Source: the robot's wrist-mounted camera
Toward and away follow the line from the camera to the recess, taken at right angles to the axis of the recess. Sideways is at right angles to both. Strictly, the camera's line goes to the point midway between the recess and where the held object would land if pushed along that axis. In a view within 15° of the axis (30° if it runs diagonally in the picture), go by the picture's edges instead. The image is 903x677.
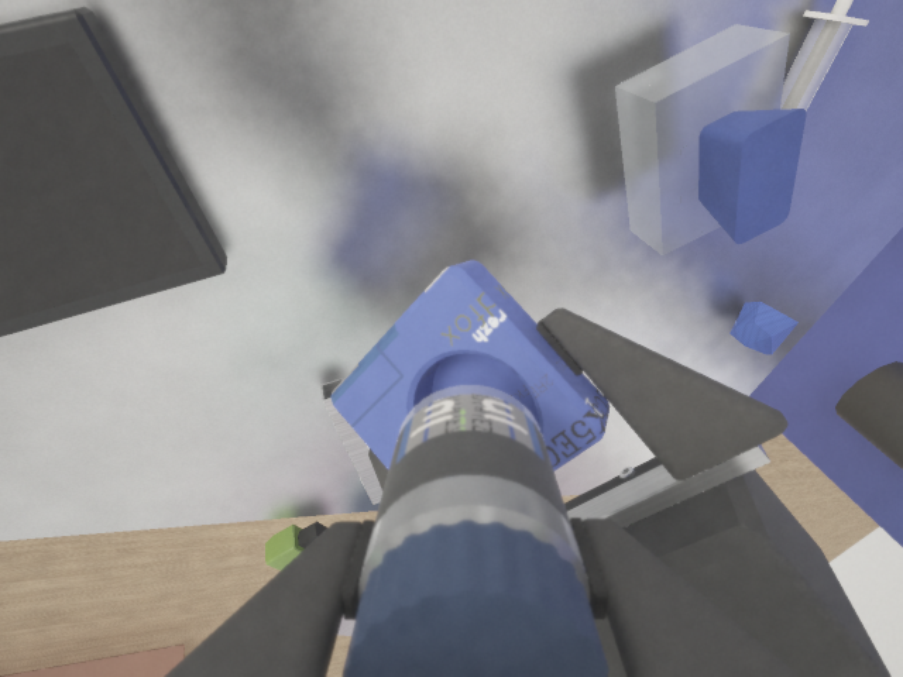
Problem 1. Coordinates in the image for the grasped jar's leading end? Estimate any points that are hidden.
(469, 448)
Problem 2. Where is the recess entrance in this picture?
(471, 419)
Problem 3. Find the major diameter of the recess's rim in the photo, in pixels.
136 px
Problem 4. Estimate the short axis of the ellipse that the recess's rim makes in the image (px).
114 px
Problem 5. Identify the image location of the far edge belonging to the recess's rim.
(437, 462)
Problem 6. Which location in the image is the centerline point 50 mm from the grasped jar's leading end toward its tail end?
(474, 632)
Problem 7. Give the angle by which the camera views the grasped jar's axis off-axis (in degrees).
31 deg
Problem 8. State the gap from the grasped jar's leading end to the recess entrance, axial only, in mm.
12.5 mm
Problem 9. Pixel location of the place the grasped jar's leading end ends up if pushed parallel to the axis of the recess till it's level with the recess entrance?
(486, 426)
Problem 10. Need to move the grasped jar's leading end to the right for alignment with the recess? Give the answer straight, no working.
No
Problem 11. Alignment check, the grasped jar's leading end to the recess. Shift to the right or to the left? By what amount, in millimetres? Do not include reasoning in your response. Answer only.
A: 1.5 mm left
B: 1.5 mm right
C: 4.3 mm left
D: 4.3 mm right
C
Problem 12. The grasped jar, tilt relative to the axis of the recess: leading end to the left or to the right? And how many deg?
Left, 18 deg
